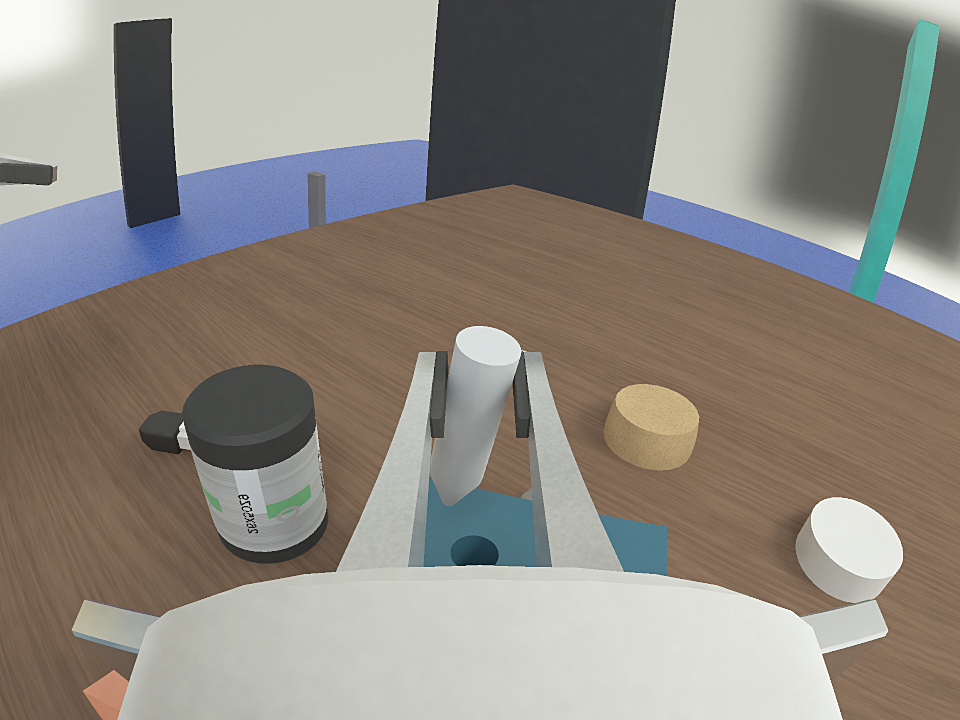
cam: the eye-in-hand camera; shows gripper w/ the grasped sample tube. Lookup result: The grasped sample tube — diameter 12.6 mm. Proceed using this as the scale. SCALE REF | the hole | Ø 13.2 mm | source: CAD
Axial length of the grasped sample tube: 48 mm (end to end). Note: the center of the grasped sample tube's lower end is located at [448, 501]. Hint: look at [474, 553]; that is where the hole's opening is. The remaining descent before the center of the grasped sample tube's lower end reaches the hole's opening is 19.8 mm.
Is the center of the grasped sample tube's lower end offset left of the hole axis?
yes

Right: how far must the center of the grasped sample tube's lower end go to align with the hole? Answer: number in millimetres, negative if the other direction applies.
8

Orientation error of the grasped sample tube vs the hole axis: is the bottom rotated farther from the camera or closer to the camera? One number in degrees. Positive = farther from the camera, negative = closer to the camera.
6

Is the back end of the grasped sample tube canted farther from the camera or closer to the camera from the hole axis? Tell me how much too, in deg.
6 deg closer
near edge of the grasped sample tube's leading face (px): [447, 506]
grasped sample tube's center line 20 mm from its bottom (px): [462, 445]
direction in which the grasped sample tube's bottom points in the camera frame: [-0.20, 0.79, 0.58]
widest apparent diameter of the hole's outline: 49 px
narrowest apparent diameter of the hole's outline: 37 px
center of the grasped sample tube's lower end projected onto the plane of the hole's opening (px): [445, 551]

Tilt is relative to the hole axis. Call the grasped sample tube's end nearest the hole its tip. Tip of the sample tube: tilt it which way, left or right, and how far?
7° to the right

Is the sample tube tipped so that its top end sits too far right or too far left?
right
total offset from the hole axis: 8 mm
